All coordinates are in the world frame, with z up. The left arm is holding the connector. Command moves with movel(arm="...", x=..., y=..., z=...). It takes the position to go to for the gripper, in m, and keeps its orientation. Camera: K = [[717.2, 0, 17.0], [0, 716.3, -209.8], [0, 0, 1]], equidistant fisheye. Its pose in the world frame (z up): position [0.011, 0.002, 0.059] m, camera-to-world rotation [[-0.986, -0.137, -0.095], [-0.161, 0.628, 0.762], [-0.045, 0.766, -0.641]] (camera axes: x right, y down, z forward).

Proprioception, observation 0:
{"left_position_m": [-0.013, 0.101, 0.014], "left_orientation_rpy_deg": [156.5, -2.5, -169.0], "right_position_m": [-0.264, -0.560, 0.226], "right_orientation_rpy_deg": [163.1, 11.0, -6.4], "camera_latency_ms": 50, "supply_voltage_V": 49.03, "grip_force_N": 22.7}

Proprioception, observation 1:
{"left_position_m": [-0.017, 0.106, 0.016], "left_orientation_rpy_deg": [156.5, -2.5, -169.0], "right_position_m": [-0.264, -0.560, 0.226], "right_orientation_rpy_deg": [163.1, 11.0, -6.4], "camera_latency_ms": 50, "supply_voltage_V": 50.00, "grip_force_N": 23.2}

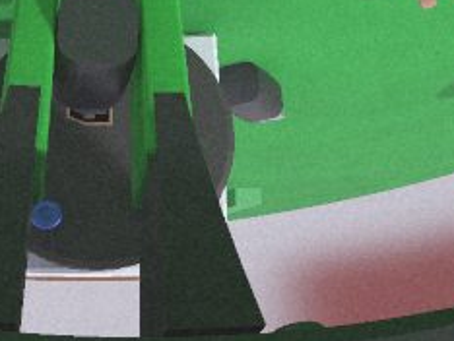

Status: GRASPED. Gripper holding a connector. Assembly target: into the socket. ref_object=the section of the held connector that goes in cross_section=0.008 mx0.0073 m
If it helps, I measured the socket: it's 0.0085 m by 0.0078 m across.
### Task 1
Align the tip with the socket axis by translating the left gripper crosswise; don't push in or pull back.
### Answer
movel(arm="left", x=-0.018, y=0.106, z=0.015)
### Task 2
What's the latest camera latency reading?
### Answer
50 ms
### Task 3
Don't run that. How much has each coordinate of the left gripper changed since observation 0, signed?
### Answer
[-0.004, 0.005, 0.002]
